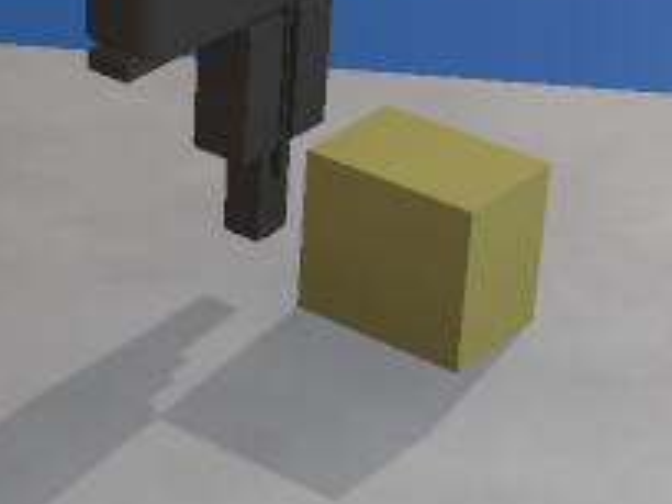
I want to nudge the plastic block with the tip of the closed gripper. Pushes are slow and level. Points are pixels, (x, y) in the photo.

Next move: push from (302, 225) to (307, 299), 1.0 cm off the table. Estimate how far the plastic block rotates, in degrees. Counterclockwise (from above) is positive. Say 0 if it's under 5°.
23
